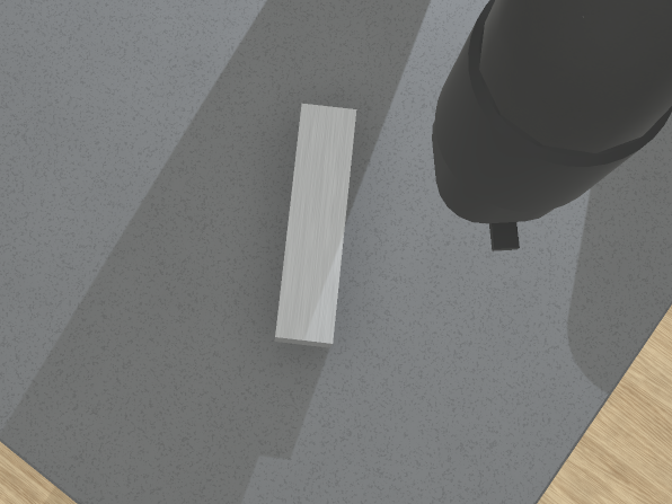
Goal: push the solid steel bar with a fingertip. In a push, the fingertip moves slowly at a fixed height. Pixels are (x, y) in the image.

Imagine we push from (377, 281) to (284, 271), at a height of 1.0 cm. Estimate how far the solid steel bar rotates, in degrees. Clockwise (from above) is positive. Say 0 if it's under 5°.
27
